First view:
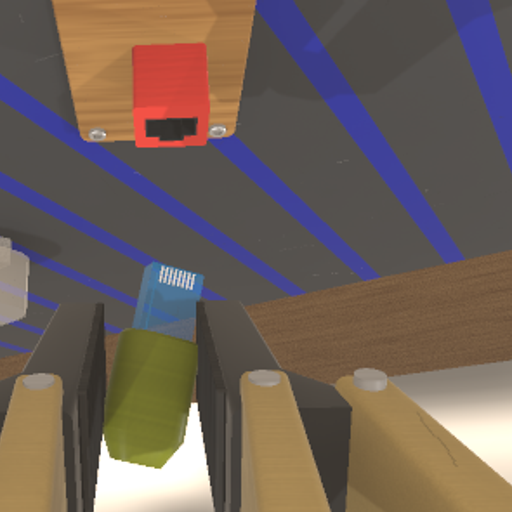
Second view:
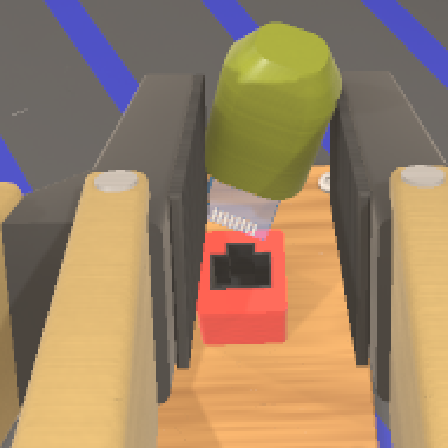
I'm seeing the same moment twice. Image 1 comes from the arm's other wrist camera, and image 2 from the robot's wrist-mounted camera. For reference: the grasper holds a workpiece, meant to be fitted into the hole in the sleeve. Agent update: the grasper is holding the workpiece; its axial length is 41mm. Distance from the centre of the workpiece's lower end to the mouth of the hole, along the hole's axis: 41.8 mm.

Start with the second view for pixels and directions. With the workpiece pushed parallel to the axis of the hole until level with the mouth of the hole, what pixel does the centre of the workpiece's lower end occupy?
(244, 308)
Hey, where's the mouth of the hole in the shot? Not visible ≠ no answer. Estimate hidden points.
(241, 270)
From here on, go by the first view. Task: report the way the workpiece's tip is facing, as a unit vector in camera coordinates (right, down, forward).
[0.21, -0.95, 0.24]
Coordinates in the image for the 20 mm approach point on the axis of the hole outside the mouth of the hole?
(173, 198)
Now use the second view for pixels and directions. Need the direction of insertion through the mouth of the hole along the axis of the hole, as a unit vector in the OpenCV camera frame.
[0.03, 0.62, 0.78]
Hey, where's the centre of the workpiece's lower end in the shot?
(237, 214)
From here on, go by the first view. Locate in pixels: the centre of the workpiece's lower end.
(174, 270)
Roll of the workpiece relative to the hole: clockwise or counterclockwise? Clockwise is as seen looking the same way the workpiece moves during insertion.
Clockwise
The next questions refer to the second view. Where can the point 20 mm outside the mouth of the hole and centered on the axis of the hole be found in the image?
(237, 227)
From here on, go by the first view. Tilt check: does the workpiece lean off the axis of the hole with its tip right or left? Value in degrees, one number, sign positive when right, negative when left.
13
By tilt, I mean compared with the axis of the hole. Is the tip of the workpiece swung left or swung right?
It's swung right.
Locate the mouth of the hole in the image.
(171, 127)
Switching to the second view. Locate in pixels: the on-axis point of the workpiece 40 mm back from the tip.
(290, 51)
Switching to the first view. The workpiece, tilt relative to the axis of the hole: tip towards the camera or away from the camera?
Towards
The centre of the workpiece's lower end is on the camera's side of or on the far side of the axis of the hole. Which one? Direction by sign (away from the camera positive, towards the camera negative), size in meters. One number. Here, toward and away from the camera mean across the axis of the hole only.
-0.0082
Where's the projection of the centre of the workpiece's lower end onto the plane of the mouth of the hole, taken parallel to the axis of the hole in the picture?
(168, 108)
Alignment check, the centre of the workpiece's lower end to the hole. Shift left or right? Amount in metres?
Right, 0.0004 m
